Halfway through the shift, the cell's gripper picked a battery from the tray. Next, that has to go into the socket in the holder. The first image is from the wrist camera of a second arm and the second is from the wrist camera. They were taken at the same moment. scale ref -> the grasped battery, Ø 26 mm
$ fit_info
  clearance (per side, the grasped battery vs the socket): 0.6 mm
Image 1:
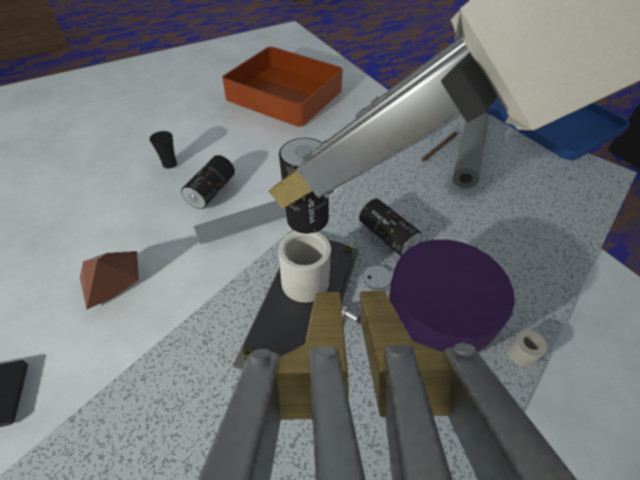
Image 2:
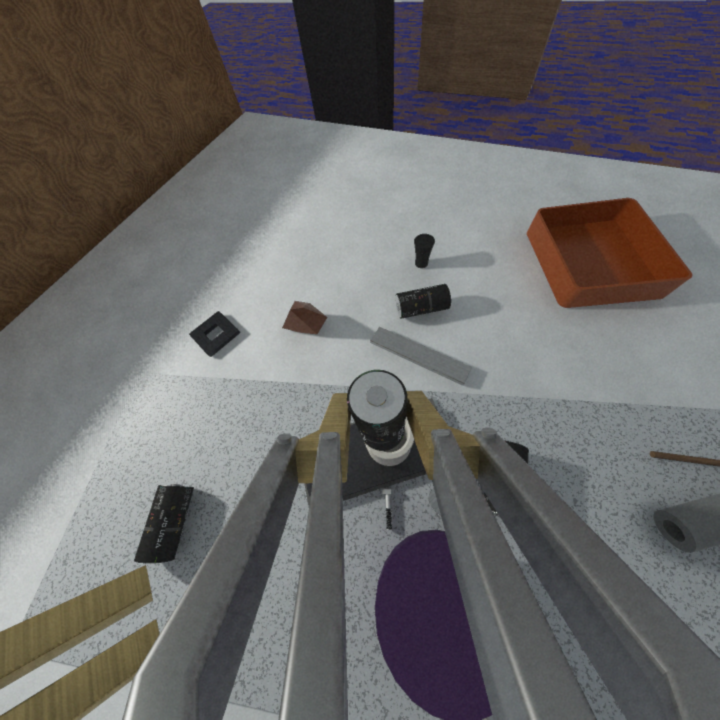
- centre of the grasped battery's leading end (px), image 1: [307, 218]
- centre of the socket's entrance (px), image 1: [304, 248]
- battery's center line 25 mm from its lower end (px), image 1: [305, 187]
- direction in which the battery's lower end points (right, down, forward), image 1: [0.03, 0.66, 0.75]
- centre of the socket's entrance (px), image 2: [388, 431]
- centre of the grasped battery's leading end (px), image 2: [381, 427]
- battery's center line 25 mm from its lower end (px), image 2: [379, 414]
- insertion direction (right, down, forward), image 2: [0.11, 0.45, 0.89]
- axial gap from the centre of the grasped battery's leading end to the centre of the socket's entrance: 36.2 mm
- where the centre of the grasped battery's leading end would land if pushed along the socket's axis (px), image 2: [383, 439]
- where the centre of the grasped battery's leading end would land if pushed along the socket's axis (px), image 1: [308, 255]
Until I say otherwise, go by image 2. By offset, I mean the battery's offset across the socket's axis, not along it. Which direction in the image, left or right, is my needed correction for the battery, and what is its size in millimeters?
Right, 3.7 mm
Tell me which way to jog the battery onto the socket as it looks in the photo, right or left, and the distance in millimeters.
Right, 3.7 millimeters
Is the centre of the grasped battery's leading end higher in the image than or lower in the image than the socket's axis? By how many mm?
5.4 mm lower
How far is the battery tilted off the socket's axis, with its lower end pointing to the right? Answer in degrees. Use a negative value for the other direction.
1.0
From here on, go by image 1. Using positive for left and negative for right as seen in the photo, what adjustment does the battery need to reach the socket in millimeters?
+2.3 mm
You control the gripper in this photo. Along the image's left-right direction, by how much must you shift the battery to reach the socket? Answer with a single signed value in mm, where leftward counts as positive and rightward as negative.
+2.3 mm
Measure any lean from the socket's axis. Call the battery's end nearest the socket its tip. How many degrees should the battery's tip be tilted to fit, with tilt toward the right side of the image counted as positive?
-2.5°
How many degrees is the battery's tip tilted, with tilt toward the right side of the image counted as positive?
2.5°
